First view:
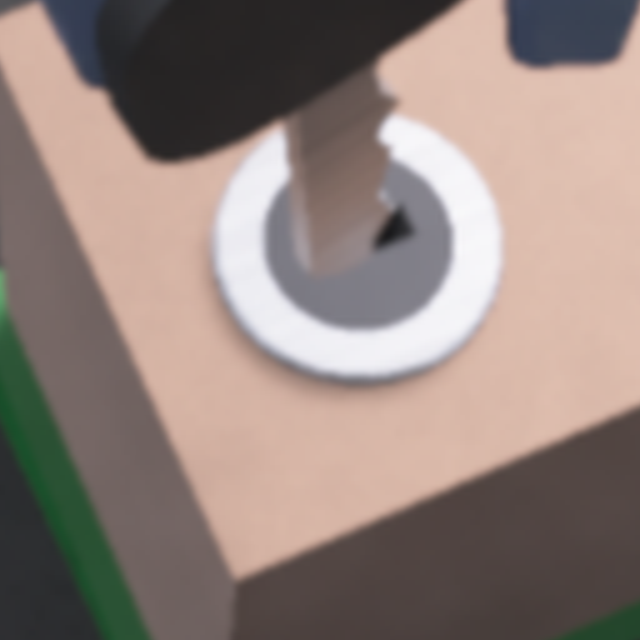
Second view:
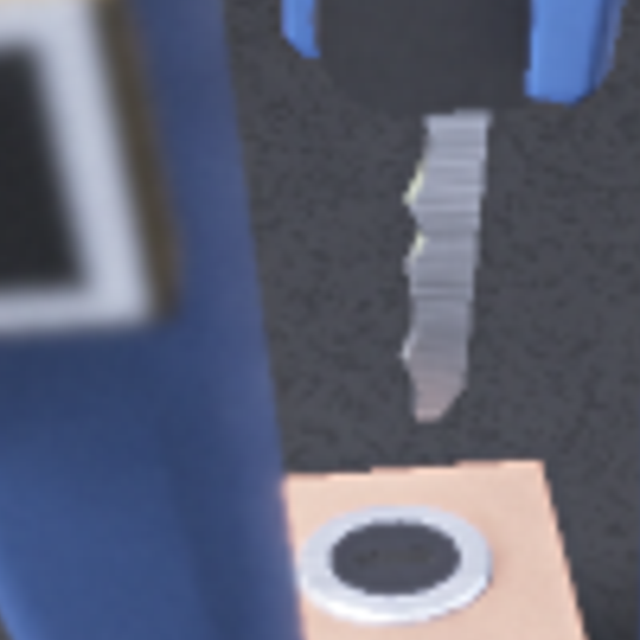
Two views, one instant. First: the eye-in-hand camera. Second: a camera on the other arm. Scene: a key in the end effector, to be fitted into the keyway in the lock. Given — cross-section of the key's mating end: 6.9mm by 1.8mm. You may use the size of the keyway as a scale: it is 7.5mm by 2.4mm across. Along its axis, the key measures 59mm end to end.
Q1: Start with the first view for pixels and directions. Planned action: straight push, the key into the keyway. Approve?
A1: No. Swing the key's rear end 4 deg right and 5 deg to the far side, pivoting on its tip. Roll it 9 deg clockwise, as seen from its rear end. Move the key 0.6 cm to the far side. Then push it straight in.
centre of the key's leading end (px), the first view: (351, 252)
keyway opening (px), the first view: (358, 240)
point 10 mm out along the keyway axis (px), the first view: (367, 178)
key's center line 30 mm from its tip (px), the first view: (340, 73)
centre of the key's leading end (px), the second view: (424, 414)
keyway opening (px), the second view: (394, 557)
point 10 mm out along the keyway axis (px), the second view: (392, 472)
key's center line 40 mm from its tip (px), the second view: (456, 32)
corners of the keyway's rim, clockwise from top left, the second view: (355, 553), (431, 547), (434, 562), (357, 568)
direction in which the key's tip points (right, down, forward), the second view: [-0.06, 0.80, 0.60]
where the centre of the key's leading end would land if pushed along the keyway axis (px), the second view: (427, 524)
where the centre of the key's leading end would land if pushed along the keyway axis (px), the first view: (341, 330)
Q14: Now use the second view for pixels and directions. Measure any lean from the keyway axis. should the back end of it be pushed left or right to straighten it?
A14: left
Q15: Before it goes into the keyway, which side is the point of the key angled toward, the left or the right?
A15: It's angled toward the left.
